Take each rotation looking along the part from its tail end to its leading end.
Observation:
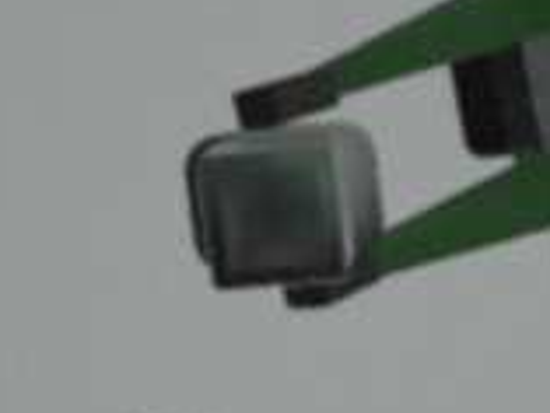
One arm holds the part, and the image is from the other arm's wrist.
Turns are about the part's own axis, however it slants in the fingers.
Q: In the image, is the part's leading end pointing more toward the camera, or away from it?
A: toward
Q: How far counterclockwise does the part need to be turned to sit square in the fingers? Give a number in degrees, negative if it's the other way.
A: -8
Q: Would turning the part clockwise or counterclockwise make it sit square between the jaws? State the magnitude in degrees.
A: clockwise, 8 degrees
